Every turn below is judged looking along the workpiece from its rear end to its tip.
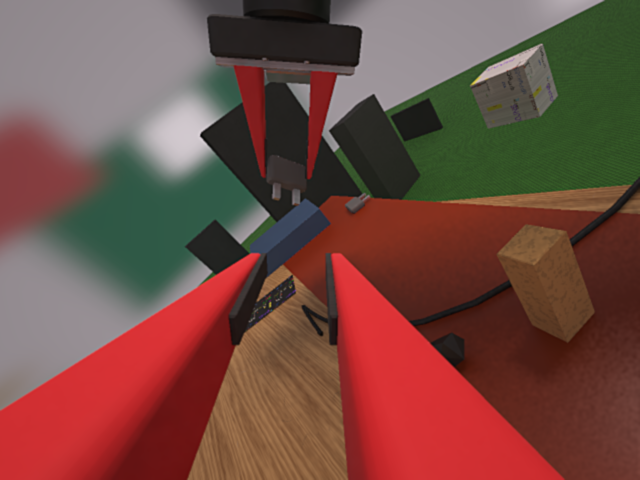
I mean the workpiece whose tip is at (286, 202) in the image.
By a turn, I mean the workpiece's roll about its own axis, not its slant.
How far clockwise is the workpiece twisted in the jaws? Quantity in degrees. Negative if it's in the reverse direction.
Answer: -29
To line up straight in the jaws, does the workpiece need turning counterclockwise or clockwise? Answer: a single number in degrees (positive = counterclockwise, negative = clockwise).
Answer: -29
